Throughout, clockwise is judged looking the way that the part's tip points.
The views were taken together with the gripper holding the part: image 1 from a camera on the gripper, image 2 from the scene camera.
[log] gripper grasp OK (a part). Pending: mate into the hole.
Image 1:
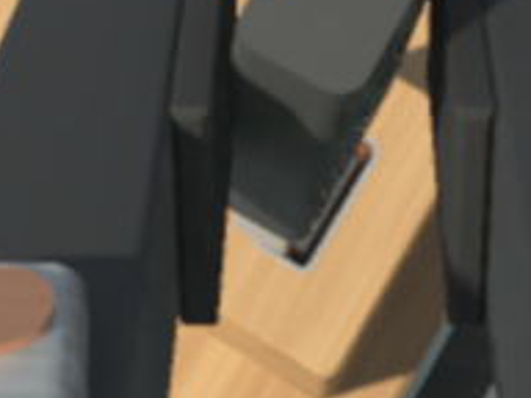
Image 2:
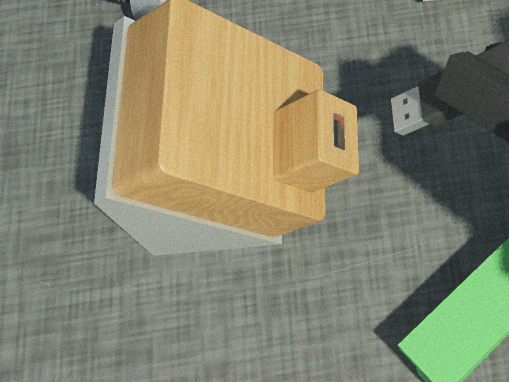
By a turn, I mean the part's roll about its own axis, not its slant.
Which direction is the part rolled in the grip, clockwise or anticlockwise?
Clockwise
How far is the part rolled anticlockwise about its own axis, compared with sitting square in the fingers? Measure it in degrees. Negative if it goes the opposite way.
-29
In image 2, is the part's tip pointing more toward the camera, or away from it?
Away
